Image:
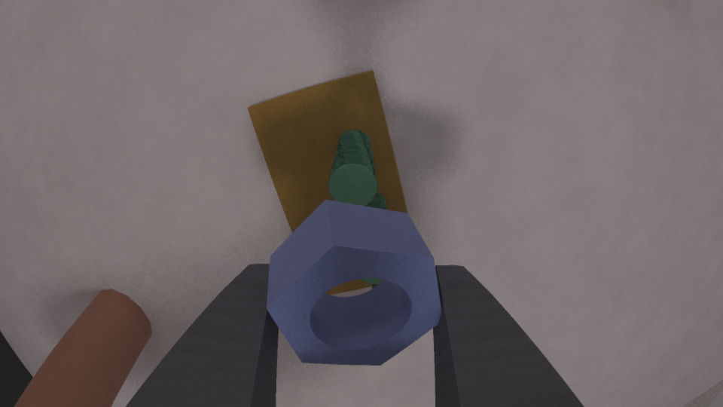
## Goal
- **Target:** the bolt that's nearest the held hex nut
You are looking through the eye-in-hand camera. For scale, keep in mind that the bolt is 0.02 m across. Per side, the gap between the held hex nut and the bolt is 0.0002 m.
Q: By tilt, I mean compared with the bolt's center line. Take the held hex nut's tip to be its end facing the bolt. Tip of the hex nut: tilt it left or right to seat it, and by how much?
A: Right by 10°
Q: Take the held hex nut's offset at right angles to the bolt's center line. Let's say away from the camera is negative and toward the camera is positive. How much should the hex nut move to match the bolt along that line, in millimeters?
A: -2.7 mm
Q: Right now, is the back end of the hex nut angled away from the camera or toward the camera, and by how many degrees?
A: Away from the camera, 4 degrees
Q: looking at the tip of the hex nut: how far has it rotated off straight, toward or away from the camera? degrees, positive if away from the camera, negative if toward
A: -4°
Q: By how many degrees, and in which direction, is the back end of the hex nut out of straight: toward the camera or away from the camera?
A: 4°, away from the camera
